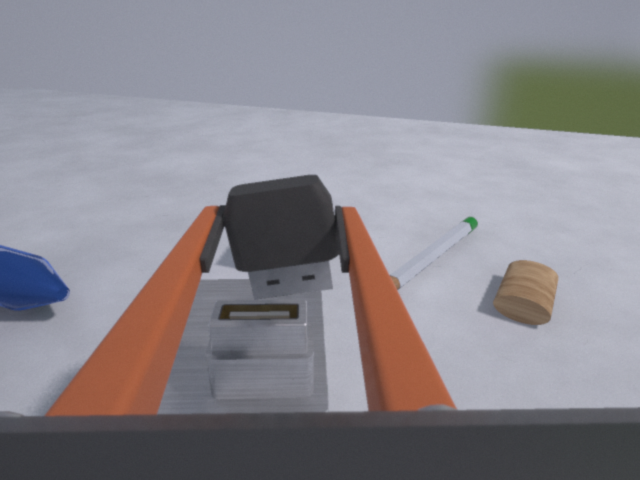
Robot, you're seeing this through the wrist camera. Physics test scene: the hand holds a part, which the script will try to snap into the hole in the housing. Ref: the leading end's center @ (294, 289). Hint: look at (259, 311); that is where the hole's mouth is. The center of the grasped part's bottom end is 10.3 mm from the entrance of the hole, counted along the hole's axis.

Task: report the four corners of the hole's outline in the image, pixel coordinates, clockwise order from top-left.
(223, 305), (297, 304), (297, 318), (219, 319)
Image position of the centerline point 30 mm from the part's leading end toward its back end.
(275, 191)
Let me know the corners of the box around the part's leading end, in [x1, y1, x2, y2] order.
[254, 278, 333, 300]
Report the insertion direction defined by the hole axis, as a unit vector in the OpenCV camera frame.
[-0.01, 0.89, 0.46]
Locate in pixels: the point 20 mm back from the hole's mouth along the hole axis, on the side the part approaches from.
(255, 255)
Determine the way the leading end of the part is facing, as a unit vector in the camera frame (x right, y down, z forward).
[0.14, 0.90, 0.42]
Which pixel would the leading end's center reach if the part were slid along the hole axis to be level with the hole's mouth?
(294, 317)
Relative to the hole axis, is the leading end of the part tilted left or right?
right
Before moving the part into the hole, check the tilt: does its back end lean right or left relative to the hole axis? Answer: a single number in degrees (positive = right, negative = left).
-8
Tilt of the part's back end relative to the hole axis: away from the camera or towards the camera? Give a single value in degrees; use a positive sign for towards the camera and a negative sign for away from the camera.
-4
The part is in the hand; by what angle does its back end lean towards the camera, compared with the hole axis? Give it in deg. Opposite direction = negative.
-4
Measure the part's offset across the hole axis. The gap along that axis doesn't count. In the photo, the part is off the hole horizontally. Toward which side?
The right side
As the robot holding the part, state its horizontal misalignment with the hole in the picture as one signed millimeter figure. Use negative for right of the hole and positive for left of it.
-10.6 mm
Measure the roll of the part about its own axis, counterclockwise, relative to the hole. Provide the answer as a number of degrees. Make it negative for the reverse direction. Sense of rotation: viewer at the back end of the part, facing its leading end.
0
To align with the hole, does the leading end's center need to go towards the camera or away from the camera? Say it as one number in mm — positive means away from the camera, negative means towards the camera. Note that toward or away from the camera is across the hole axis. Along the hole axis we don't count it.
+4.0
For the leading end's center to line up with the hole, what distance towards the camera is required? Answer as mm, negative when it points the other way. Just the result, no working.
-4.0
